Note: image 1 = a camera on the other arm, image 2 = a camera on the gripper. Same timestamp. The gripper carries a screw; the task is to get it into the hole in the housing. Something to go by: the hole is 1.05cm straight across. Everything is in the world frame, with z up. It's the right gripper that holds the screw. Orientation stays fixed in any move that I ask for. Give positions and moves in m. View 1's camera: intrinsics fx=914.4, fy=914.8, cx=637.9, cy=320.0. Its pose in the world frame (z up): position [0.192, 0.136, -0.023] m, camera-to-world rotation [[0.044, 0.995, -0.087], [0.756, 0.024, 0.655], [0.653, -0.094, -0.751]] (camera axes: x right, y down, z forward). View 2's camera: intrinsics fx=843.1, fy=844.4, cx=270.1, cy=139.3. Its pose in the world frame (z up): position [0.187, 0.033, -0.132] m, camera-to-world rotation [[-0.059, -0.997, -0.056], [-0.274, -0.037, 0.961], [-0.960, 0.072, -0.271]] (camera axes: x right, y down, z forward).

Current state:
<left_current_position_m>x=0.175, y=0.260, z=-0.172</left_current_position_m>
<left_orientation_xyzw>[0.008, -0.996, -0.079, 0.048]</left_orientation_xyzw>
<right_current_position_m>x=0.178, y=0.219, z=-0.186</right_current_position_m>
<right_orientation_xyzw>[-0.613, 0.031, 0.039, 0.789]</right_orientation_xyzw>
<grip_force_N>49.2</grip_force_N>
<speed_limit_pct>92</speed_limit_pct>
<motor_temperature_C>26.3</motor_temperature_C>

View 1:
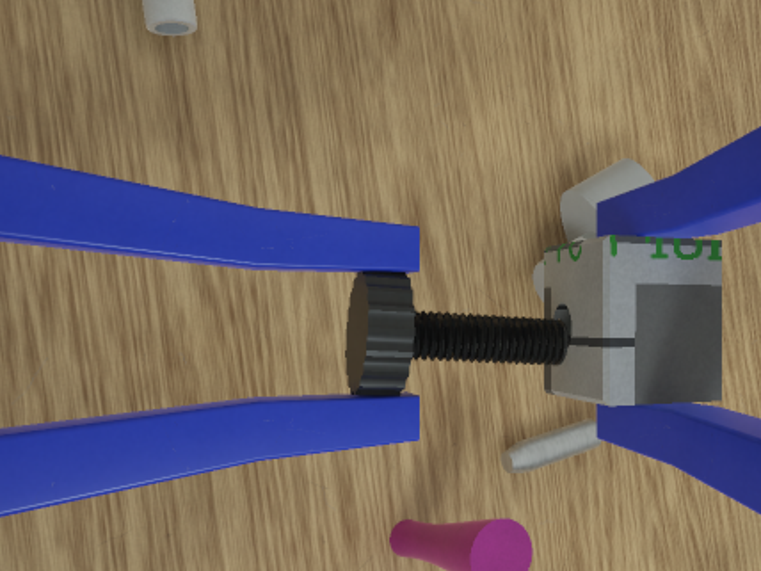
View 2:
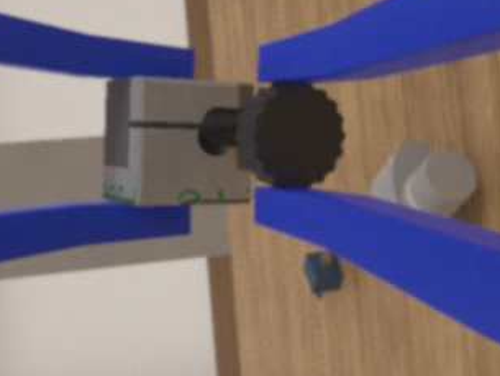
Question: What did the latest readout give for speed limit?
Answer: 92%
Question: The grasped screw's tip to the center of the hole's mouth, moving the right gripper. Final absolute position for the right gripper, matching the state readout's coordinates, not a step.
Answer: x=0.175, y=0.219, z=-0.186
